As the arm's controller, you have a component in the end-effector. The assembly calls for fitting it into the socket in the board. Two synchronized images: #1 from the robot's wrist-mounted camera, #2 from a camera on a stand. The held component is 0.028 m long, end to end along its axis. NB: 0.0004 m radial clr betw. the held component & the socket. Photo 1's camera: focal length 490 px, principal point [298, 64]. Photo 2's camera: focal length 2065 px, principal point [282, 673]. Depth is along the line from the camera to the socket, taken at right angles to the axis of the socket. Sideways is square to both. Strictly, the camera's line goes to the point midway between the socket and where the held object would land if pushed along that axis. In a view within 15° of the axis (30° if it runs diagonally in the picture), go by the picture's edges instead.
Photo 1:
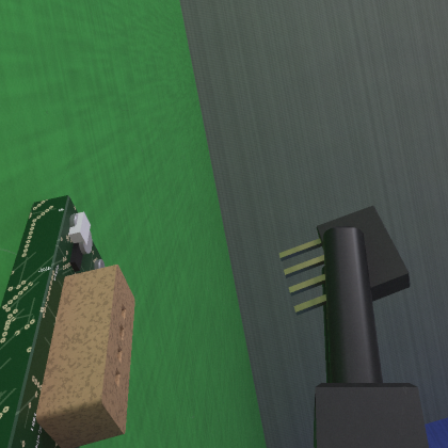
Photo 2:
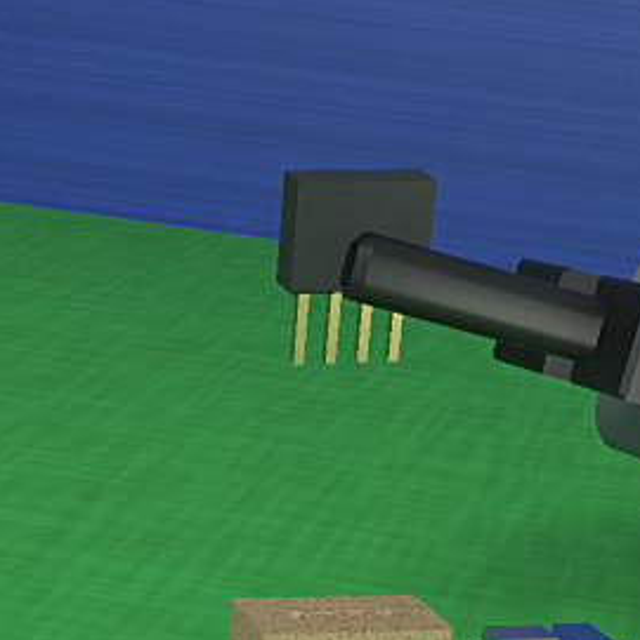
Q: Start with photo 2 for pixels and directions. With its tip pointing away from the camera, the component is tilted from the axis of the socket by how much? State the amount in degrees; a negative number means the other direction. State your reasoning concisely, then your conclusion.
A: If it were straight, the component would be seen about 78° from end-on
It's seen about 72° from end-on
Its tail end leans 78 - 72 = 6° nearer to the camera, so its tip points further from the camera
So: 6

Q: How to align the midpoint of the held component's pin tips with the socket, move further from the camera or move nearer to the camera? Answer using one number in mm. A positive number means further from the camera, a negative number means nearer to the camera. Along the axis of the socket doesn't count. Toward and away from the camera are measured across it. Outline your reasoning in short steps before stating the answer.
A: Photo 2: tip at [344, 361], socket at [342, 614]
Photo 1: tip at [287, 282], socket at [120, 342]
Let g be the gap along the axis, d the offset away from photo 2's camera, and s the offset to the right in photo 2
s ≈ -4.3 mm
In photo 2 it looks 37.8 mm out along the axis: 0.95 g + 0.32 d = 37.8
In photo 1 it looks -3.9 mm across the axis (down is positive): 0.81 d + 0.58 s = -3.9
Solving: g = 40.4 mm, d = -1.7 mm
So: 1.7

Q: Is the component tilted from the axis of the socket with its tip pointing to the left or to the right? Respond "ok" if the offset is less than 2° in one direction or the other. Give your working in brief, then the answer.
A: Tip at [344, 361]
20 mm back along its center line: [356, 230]
If it were straight, that would be at [359, 227]
The difference has a component of 3.0 px to the left
At about 6.85 px/mm, that's 3.0 / 6.85 = 0.4 mm
Its tail end leans asin(0.4 / 20) = 1° that way, so its tip points to the right
So: ok
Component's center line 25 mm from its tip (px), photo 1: [379, 248]
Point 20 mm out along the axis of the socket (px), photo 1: [206, 321]
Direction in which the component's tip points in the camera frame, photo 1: [-0.95, 0.30, -0.12]
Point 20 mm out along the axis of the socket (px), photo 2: [357, 492]
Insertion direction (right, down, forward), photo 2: [-0.10, 0.93, 0.35]
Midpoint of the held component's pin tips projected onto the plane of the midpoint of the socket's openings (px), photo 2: [315, 614]
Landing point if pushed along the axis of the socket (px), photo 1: [122, 323]
